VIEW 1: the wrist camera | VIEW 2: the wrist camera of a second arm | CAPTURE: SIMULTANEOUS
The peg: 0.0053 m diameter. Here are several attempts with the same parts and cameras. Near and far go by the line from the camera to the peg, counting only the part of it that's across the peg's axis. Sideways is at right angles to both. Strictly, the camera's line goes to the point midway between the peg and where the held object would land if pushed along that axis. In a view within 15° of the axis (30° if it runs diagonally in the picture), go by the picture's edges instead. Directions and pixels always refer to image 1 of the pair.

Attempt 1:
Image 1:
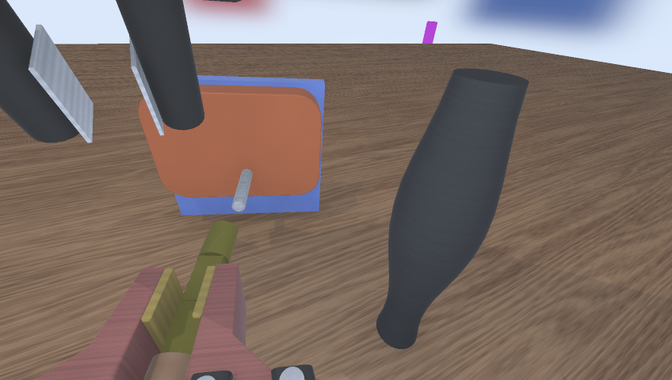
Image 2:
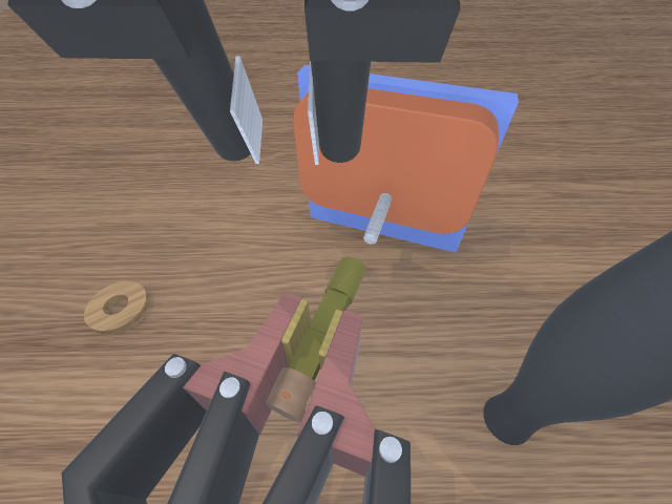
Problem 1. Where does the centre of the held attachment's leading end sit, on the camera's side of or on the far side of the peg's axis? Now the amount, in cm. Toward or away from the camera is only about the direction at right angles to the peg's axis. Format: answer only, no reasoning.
0.3 cm to the camera's side
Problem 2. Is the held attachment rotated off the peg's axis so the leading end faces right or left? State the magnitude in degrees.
2° right
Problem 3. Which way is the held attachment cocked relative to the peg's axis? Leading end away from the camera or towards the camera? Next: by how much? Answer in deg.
6° towards
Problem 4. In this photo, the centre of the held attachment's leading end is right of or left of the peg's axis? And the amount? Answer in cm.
0.3 cm left
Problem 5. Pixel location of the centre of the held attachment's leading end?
(224, 229)
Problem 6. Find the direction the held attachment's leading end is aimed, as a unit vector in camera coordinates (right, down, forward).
[-0.04, -0.62, 0.78]
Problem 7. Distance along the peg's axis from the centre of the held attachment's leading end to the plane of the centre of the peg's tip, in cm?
1.7 cm

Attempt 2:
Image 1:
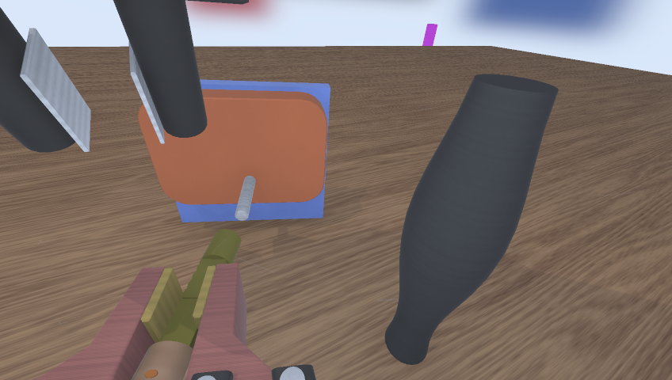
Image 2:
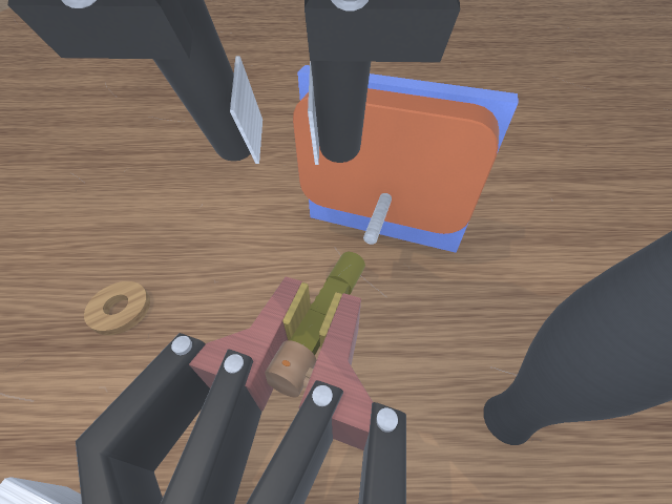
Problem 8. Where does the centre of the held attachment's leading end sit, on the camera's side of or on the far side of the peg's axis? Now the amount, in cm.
0.1 cm to the far side
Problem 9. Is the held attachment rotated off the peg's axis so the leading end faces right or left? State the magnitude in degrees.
7° right
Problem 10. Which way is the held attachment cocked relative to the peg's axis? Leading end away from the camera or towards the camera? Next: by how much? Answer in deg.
4° away
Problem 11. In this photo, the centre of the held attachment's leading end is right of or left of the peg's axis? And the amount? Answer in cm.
0.3 cm left
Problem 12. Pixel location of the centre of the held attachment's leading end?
(227, 239)
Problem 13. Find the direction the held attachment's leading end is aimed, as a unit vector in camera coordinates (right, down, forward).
[-0.03, -0.46, 0.89]
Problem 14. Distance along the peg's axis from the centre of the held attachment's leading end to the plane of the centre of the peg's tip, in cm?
1.2 cm
